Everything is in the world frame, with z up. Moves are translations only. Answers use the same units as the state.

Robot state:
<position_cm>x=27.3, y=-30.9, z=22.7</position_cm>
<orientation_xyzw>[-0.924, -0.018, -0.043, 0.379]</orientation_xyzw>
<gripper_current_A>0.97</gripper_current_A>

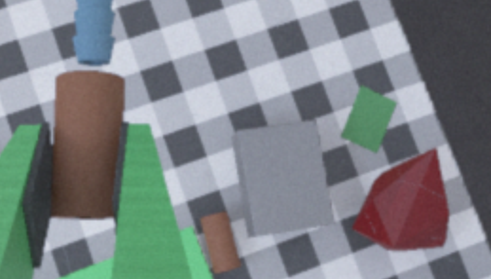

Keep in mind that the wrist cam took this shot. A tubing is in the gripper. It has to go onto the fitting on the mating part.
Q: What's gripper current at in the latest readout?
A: 0.97 A
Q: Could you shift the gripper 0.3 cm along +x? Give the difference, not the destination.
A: x=0.3, y=0.0, z=0.0
